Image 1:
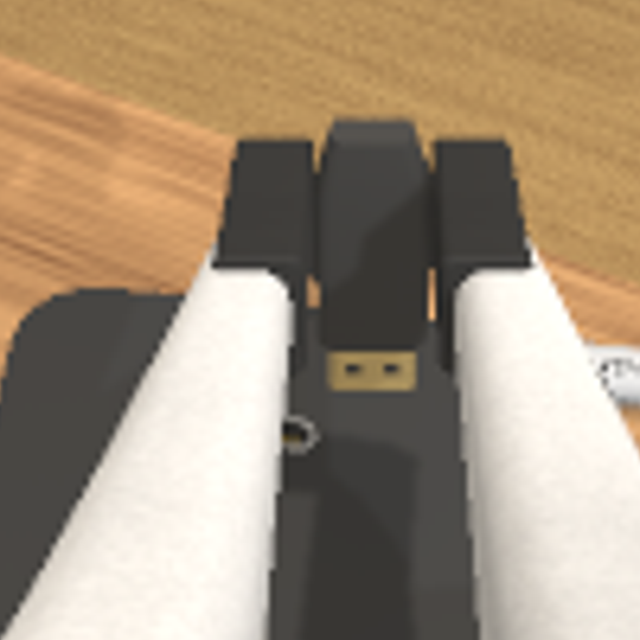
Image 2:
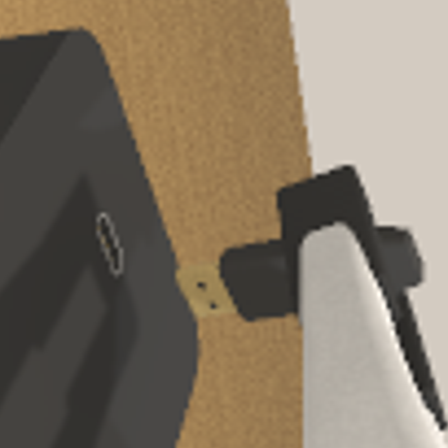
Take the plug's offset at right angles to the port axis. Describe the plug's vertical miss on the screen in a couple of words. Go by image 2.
Too far down
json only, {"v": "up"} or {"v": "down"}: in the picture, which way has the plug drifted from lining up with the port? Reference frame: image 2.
{"v": "down"}
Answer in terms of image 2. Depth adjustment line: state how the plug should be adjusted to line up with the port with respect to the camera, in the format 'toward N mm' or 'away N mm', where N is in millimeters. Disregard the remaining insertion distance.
toward 6 mm
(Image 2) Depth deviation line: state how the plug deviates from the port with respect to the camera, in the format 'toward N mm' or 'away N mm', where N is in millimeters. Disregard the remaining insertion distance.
away 6 mm
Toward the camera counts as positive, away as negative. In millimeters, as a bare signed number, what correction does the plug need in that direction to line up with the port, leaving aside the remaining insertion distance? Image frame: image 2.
6
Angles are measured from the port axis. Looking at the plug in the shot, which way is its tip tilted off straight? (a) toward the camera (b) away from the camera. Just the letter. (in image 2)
b
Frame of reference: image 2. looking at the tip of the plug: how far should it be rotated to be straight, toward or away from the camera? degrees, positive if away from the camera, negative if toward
-6°
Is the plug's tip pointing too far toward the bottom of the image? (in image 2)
Yes
